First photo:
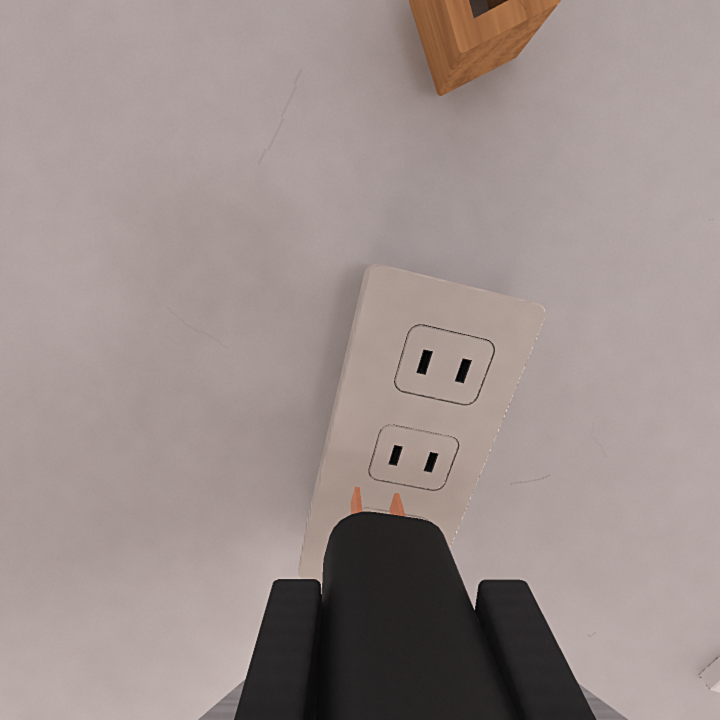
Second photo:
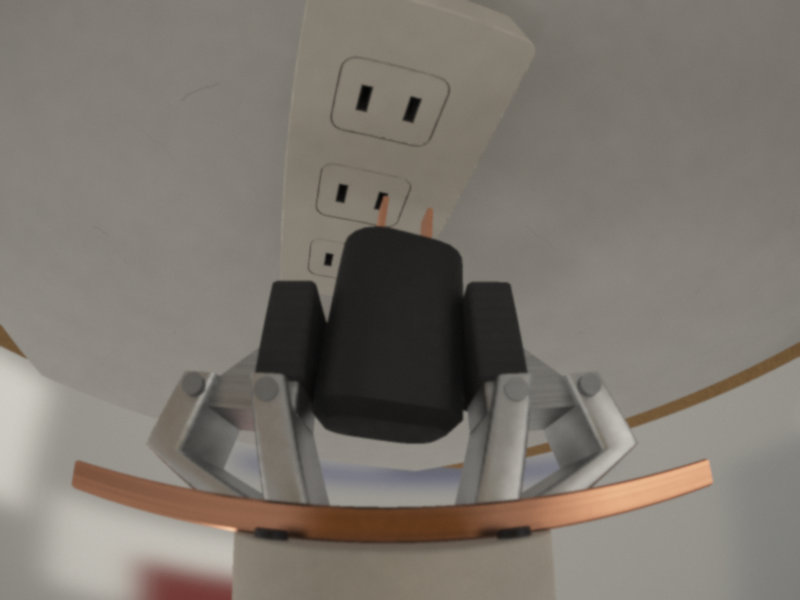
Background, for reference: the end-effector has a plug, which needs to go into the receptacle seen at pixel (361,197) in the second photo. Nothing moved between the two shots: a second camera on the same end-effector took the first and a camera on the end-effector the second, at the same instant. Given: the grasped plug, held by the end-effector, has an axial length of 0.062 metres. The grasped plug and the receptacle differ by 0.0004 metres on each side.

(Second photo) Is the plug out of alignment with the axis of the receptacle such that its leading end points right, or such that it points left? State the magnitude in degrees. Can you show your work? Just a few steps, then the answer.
Leading end at [405, 209]
50 mm back along its center line: [388, 377]
If it were straight, that would be at [401, 377]
The difference has a component of 12.5 px left
At about 4.79 px/mm, that's 12.5 / 4.79 = 2.6 mm
Its tail end leans asin(2.6 / 50) = 3° that way, so its leading end points right
Answer: Right, 3 degrees
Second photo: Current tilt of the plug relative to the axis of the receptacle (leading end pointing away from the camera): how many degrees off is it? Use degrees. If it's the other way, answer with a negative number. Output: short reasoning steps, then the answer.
Leading end at [405, 209]
50 mm back along its center line: [388, 377]
If it were straight, that would be at [401, 377]
The difference has a component of 1.8 px farther from the camera
At about 1.79 px/mm, that's 1.8 / 1.79 = 1.0 mm
Its tail end leans asin(1.0 / 50) = 1° that way, so its leading end points closer to the camera
Answer: -1
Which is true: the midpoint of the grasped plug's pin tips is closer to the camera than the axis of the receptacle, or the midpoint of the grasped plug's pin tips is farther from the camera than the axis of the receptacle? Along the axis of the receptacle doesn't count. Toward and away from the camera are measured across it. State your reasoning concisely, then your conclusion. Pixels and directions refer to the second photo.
The second photo: leading end at [405, 209], receptacle at [361, 197]
The first photo: leading end at [374, 497], receptacle at [413, 458]
Let g be the gap along the axis, d the offset away from the second photo's camera, and s the offset to the right in the second photo
s ≈ 13.5 mm
In the second photo it looks 1.4 mm out along the axis: 0.66 g + 0.75 d - 0.06 s = 1.4
In the first photo it looks 7.9 mm out along the axis: 0.59 g - 0.75 d - 0.29 s = 7.9
Solving: g = 11.2 mm, d = -6.9 mm
Answer: Closer
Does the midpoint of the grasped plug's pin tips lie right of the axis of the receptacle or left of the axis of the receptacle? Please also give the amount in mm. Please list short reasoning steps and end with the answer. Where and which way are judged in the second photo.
Leading end at [405, 209], receptacle at [361, 197]
Gap along the axis ≈ 11.2 mm
Pushed straight in, it lands at [406, 184]
Its miss has a component of 43.7 px right
Scale that way ≈ 3.23 px/mm
Offset = 43.7 / 3.23 = 13.5 mm
Answer: Right, 13.5 mm
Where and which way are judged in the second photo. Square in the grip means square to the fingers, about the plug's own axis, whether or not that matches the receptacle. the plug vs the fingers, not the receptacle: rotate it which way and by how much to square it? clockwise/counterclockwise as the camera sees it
counterclockwise, 14°
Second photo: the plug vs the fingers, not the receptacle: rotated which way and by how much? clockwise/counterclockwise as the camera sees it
clockwise, 14°
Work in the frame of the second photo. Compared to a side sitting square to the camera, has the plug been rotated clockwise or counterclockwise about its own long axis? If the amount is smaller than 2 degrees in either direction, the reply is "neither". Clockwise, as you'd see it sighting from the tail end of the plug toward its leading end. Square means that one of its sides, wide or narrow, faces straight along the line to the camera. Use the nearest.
Clockwise
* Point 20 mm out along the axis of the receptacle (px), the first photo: [426, 501]
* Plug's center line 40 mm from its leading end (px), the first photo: [399, 647]
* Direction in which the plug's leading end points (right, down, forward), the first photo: [-0.07, -0.28, 0.96]
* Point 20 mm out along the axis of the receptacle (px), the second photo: [354, 244]
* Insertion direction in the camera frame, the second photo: [0.01, -0.84, 0.55]
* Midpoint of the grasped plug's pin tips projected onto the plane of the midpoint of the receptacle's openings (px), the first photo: [372, 474]
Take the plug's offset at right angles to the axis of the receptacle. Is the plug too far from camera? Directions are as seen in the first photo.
Yes
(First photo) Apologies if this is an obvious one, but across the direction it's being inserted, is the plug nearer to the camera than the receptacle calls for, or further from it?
further
